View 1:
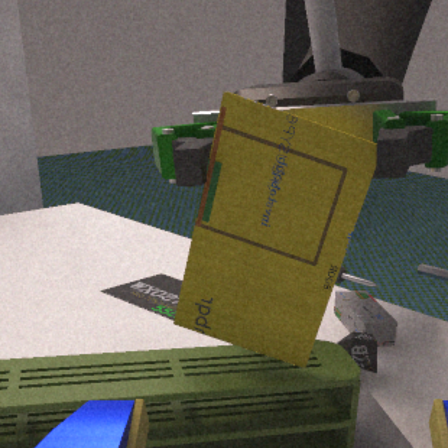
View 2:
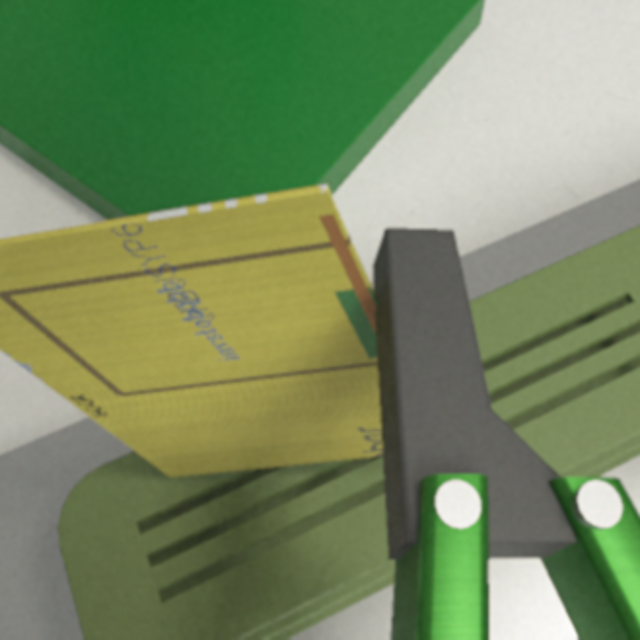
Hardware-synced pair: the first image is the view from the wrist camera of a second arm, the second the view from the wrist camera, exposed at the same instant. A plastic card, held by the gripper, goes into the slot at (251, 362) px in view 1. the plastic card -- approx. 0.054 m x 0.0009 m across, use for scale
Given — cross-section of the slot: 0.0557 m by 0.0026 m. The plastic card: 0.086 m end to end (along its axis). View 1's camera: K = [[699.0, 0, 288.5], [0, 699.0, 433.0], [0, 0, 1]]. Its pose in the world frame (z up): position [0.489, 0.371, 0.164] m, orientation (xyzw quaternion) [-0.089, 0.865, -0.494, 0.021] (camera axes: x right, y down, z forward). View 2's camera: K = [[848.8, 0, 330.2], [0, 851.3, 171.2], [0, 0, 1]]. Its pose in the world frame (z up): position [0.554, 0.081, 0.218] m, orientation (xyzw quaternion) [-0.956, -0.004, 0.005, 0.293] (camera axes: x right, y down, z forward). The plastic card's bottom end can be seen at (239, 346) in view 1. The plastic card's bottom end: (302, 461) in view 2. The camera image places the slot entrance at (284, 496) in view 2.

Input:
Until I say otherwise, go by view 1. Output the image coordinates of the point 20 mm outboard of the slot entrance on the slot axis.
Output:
(252, 315)
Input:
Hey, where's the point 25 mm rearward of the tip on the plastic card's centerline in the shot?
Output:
(255, 288)
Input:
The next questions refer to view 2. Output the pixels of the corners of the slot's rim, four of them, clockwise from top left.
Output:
(146, 554), (406, 430), (412, 442), (150, 568)
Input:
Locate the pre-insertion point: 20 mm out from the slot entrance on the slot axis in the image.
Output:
(278, 469)
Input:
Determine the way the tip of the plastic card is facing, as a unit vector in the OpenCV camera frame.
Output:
[0.25, 0.57, 0.78]
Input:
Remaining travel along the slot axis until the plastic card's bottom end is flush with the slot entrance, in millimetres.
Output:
9 mm
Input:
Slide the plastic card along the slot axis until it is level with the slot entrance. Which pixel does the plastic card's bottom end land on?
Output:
(304, 473)
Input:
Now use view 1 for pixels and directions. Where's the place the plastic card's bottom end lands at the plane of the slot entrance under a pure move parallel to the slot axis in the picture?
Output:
(239, 366)
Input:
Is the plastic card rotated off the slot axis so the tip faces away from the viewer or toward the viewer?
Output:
away
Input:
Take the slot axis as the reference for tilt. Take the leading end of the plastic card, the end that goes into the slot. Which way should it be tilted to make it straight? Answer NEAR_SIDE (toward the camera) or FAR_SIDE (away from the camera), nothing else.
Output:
NEAR_SIDE
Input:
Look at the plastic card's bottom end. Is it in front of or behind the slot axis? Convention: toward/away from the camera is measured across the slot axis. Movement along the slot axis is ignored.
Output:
in front
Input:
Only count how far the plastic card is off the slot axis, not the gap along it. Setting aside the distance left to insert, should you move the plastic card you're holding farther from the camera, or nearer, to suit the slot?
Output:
Farther
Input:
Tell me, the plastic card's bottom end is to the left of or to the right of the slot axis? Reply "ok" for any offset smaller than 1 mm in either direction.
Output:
left
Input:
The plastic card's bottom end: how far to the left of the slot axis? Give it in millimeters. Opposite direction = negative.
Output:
5
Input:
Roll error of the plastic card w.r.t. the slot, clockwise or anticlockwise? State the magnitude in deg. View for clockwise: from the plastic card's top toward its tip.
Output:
23° clockwise
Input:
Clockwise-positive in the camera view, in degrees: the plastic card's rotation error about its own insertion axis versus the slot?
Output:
23°
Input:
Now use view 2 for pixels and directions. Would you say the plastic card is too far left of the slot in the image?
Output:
No
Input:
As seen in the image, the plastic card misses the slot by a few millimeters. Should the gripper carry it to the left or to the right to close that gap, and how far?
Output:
To the left, 4 mm
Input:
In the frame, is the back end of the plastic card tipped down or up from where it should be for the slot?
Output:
up
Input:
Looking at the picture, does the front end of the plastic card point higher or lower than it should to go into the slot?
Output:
lower
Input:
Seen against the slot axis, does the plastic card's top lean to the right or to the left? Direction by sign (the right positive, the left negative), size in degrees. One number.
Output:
-14
